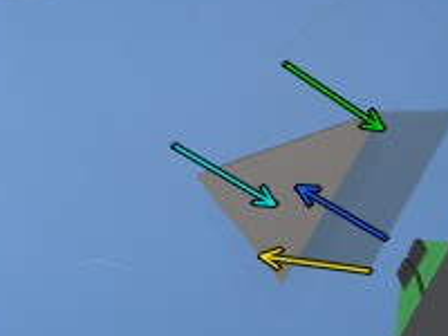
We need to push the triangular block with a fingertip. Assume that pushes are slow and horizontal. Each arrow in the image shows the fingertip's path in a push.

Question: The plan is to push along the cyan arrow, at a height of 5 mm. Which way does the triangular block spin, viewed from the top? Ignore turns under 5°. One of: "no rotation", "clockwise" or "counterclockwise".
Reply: counterclockwise
